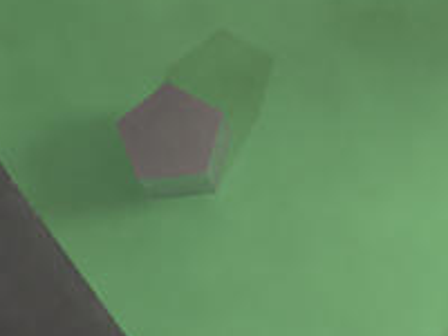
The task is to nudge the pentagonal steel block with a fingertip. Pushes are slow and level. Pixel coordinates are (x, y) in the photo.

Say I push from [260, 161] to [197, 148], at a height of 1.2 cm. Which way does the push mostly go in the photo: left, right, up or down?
left

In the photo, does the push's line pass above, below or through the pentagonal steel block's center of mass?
Through it

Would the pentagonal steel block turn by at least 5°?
No
